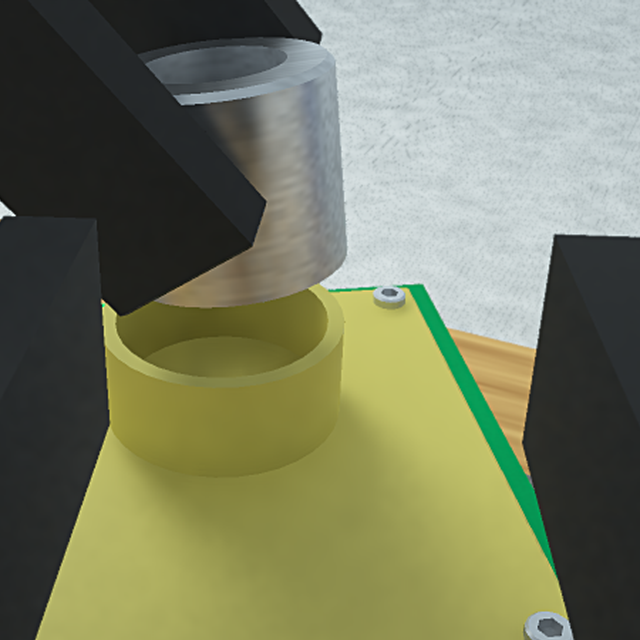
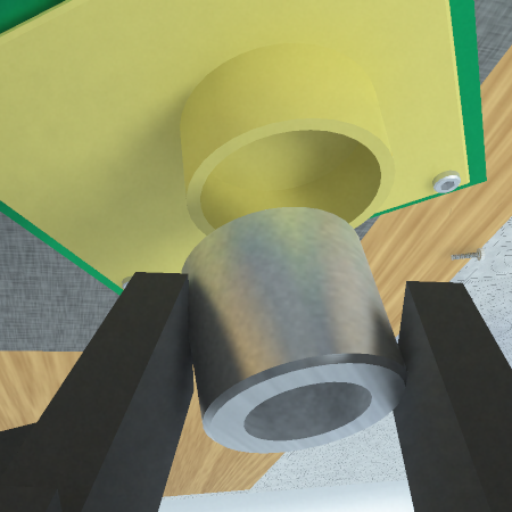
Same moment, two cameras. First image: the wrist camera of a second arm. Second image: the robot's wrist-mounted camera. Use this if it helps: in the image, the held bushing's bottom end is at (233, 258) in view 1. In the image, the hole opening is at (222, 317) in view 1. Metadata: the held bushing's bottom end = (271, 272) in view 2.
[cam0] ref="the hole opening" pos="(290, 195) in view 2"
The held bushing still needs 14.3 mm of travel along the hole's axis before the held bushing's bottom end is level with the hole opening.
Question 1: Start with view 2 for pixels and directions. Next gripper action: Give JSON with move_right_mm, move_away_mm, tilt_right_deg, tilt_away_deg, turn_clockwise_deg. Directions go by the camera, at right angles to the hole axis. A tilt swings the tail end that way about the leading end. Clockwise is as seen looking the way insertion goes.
{"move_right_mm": 5.9, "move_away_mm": -2.8, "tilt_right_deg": -5, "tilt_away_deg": 7, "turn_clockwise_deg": 0}
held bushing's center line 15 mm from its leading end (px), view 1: (222, 162)
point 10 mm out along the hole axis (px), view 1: (221, 263)
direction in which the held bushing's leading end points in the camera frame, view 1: [0.10, 0.89, 0.45]
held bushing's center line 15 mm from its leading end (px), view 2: (289, 339)
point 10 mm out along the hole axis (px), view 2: (298, 239)
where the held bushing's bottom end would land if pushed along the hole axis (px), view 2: (262, 209)
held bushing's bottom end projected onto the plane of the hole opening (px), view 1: (234, 337)

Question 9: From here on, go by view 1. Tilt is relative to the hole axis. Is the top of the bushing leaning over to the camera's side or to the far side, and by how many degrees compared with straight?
To the far side, 6 degrees.

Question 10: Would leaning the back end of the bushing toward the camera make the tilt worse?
No
